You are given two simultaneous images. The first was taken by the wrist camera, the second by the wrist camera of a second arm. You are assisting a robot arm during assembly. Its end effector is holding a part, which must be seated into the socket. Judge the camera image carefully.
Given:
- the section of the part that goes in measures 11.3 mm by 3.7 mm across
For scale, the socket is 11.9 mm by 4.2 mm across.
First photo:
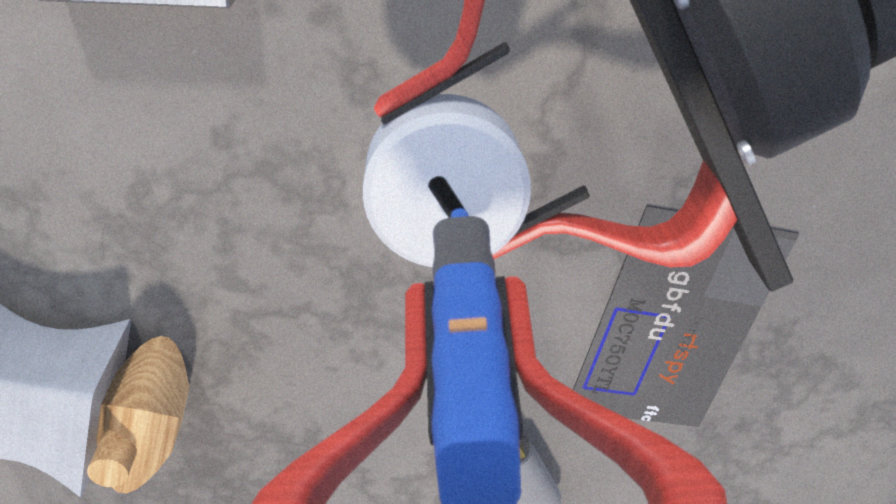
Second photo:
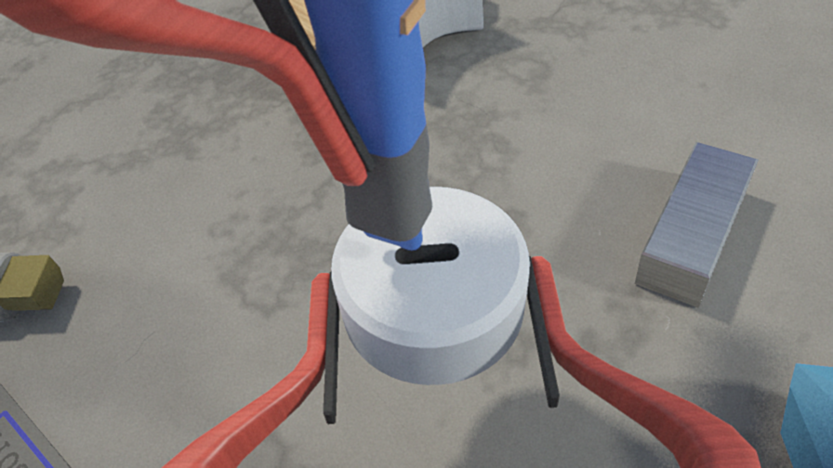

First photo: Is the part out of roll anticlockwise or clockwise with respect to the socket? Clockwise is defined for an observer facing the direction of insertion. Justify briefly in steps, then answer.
Across its tip, its midline runs from (452, 232) to (469, 231)
Matched to the socket, that would run from (454, 235) to (468, 228)
So it's rolled about 27° clockwise
=> clockwise
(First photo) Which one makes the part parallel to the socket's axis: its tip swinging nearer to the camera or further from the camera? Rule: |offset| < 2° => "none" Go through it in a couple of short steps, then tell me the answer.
If it were straight, the part would be seen about 26° from end-on
It's seen about 27° from end-on
Its tail end leans 27 - 26 = 1° further from the camera, so its tip points nearer to the camera
=> none
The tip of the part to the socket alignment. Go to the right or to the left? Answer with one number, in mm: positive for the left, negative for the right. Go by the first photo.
1.9
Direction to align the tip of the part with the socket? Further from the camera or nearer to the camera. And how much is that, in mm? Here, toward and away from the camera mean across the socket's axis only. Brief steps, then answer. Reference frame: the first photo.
The first photo: tip at (461, 231), socket at (447, 199)
The second photo: tip at (392, 236), socket at (427, 253)
Let g be the gap along the axis, d the offset away from the first photo's camera, and s the offset to the right in the first photo
s ≈ 1.9 mm
In the first photo it looks 7.2 mm out along the axis: 0.4 g + 0.92 d - 0.01 s = 7.2
In the second photo it looks 3.6 mm out along the axis: 0.6 g + 0.32 d - 0.74 s = 3.6
Solving: g = 5.4 mm, d = 5.5 mm
=> nearer, 5.5 mm
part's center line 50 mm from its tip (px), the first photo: (471, 376)
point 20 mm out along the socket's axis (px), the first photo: (452, 240)
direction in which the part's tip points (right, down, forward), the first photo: [-0.02, -0.47, 0.88]
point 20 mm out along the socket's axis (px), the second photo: (420, 179)
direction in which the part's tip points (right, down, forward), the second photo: [0.05, 0.64, 0.76]
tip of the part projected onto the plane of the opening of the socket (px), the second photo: (395, 254)
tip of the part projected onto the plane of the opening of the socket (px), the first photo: (459, 221)
